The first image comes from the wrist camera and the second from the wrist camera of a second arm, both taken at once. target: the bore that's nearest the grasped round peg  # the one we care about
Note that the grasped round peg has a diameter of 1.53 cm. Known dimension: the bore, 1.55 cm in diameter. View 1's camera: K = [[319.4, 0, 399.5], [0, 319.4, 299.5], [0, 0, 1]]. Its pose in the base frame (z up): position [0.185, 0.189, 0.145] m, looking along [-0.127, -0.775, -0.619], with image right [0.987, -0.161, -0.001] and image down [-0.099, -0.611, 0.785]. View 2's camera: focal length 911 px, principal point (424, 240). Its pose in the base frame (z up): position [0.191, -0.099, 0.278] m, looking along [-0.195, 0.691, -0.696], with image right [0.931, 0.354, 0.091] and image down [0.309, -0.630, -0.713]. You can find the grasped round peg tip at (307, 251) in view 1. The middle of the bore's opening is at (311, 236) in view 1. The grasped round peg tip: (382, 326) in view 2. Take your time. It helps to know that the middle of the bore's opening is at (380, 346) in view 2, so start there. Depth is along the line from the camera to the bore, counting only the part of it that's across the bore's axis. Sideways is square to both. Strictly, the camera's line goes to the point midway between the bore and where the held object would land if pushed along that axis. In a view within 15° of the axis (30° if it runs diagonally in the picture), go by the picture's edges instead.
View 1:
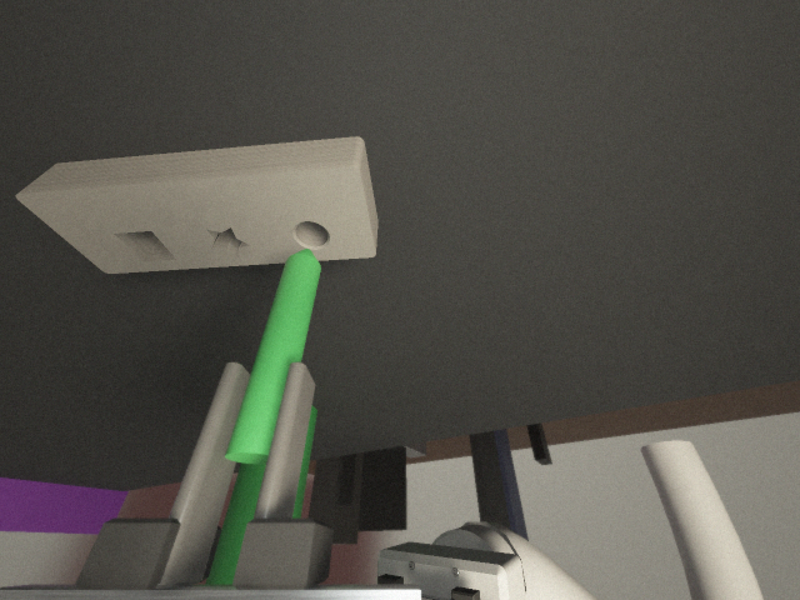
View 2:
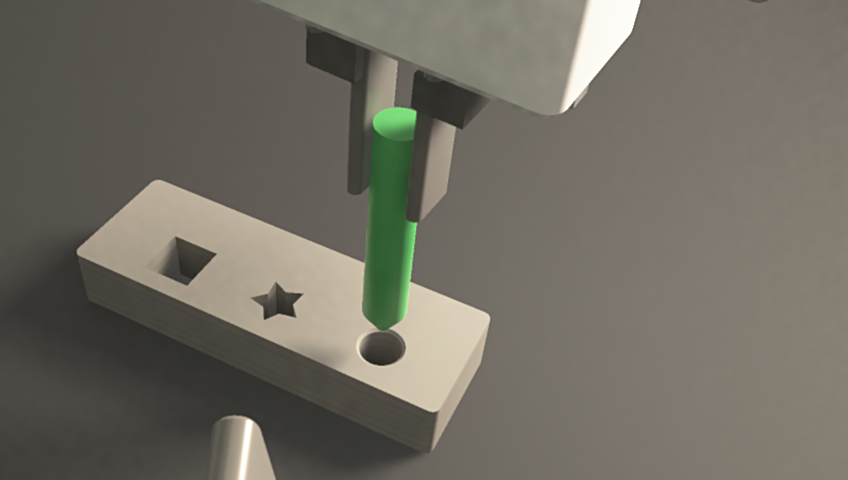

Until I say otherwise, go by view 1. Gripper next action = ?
It's lined up and straight, so slide it straight in.
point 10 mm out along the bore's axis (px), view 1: (307, 250)
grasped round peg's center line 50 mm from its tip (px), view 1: (282, 346)
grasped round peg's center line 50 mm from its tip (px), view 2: (391, 221)
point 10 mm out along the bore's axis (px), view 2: (382, 328)
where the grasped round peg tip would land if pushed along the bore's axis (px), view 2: (380, 346)
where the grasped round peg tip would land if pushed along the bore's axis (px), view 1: (311, 236)
